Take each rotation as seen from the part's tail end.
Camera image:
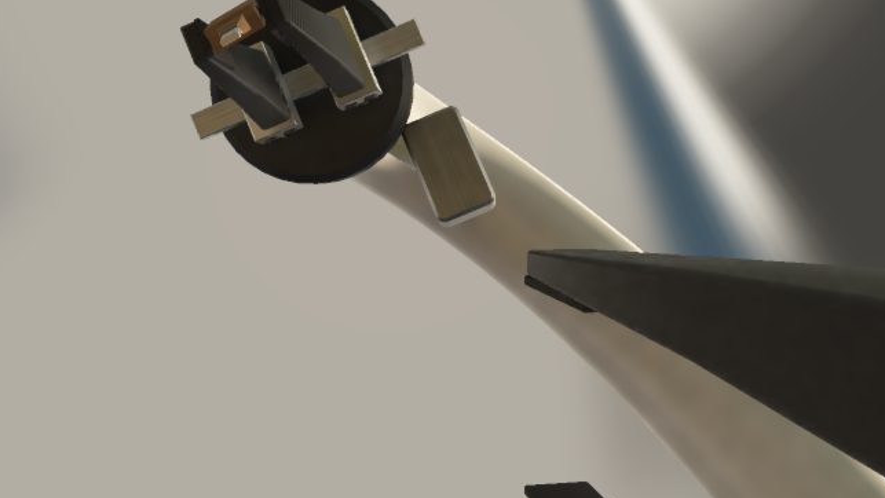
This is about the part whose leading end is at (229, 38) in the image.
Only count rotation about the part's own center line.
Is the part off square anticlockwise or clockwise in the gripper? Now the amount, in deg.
7° clockwise
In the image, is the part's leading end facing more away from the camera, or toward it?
toward
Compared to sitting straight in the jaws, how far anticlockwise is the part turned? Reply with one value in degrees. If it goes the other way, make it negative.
-7
